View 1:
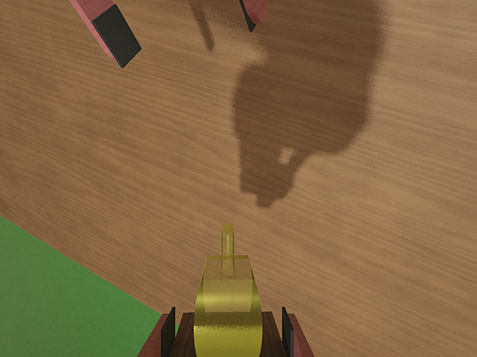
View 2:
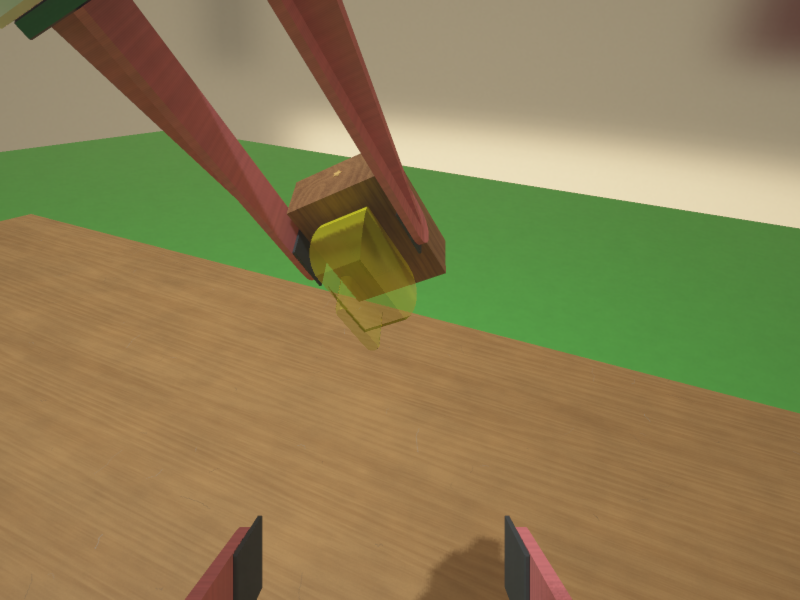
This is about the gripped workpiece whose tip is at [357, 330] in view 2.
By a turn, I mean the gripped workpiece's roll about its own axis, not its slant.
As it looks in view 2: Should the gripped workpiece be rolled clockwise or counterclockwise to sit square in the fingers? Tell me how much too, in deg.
clockwise, 1.7°
